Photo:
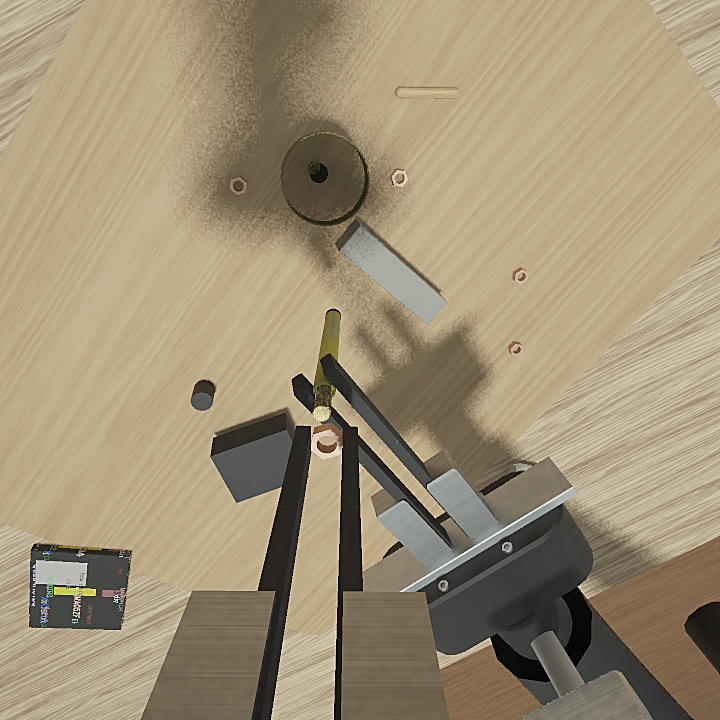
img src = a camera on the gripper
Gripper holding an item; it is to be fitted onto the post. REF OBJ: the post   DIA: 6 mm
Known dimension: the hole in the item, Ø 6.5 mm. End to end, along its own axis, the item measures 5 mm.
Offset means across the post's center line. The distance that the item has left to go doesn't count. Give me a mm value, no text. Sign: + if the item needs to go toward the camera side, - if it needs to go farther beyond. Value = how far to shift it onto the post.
7.9
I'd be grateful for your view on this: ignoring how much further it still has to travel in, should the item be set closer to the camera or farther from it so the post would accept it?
closer
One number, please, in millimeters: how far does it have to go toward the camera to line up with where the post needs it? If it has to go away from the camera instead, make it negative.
+7.9 mm
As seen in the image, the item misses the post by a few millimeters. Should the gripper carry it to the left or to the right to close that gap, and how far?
To the left, 2.7 mm
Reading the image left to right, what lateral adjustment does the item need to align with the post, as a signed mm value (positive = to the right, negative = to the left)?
-2.7 mm
